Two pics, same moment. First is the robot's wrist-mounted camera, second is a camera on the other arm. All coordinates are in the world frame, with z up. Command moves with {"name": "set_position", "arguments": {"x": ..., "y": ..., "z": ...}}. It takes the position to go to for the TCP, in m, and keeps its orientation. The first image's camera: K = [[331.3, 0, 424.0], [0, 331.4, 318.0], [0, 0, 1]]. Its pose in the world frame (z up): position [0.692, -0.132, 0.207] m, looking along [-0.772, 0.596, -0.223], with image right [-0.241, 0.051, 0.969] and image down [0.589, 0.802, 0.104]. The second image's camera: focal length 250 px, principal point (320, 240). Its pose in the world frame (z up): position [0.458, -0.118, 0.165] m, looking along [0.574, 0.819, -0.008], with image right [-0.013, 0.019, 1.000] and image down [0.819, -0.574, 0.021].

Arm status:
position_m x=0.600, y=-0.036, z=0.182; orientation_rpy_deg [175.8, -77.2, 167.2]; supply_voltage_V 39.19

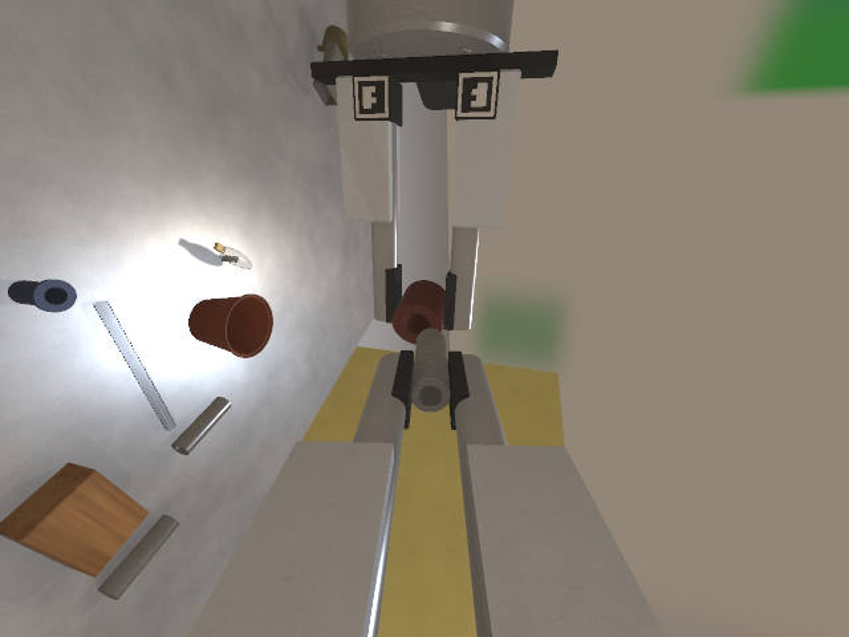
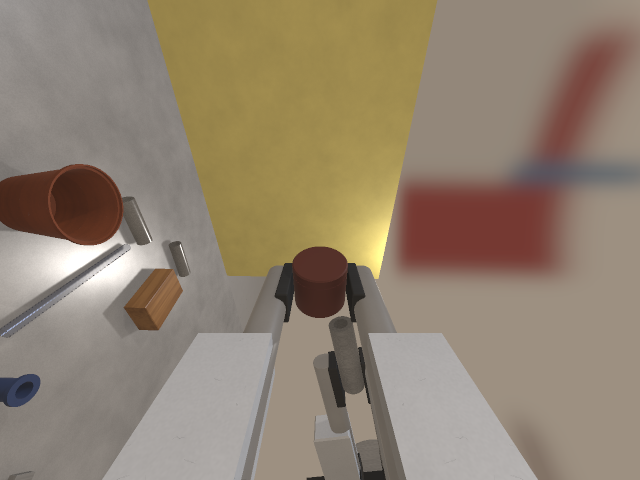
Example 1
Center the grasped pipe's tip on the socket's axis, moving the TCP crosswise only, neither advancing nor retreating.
{"name": "set_position", "arguments": {"x": 0.600, "y": -0.032, "z": 0.170}}
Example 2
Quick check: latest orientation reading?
[175.8, -77.2, 167.2]
